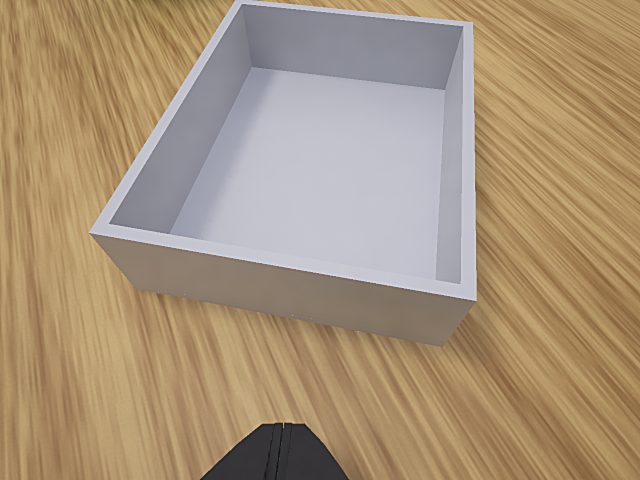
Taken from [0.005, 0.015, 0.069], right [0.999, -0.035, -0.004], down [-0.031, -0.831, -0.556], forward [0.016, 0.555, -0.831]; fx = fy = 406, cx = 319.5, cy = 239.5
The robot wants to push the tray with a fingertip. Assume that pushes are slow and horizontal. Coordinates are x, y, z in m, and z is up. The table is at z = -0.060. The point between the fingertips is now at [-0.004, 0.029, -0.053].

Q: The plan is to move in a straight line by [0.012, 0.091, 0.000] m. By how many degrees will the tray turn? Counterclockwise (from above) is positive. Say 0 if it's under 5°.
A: 0
